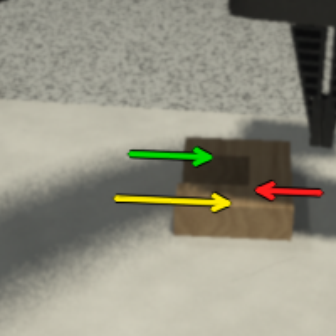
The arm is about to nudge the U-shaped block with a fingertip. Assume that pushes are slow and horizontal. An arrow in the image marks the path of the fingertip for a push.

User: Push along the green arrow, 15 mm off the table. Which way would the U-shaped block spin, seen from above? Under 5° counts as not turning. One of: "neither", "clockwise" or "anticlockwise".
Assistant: clockwise
